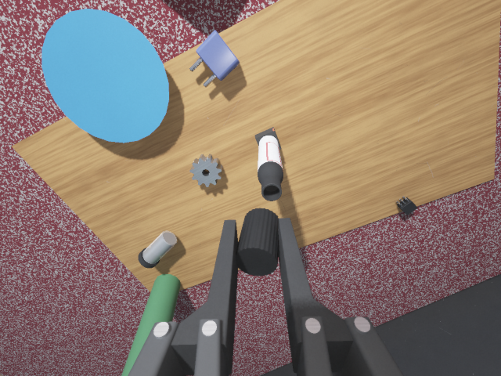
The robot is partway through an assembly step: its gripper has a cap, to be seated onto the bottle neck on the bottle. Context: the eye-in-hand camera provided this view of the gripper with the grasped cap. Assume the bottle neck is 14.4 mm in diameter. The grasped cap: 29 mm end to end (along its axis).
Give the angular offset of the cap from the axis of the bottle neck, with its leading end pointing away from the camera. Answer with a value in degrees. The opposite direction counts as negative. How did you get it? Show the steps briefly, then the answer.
If it were straight, the cap would be seen about 37° from end-on
It's seen about 43° from end-on
Its rear end leans 43 - 37 = 6° farther from the camera, so its leading end points closer to the camera
Final answer: -6

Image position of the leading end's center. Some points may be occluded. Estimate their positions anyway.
(262, 222)

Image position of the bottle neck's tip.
(271, 192)

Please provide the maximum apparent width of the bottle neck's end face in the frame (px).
20

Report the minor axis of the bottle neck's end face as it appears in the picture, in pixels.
18

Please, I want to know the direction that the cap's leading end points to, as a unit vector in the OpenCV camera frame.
[0.14, -0.56, 0.81]

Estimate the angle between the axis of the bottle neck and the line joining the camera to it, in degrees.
29

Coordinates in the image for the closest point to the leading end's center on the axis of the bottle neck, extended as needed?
(273, 221)

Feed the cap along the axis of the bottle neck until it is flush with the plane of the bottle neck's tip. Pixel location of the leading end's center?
(262, 193)
